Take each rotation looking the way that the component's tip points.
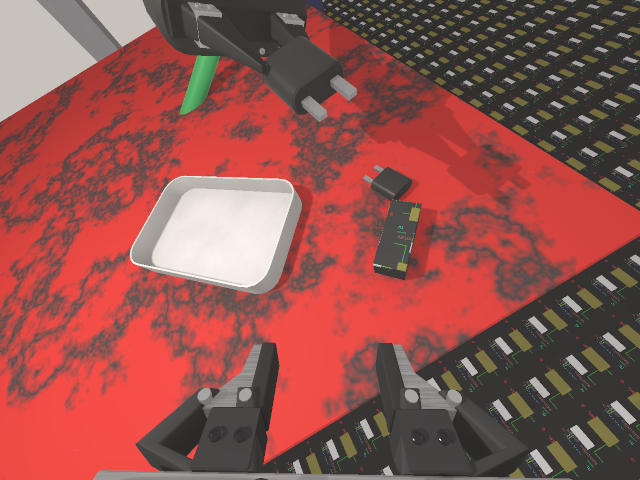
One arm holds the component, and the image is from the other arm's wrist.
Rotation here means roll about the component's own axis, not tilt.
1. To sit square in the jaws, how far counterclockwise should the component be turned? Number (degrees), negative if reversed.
29
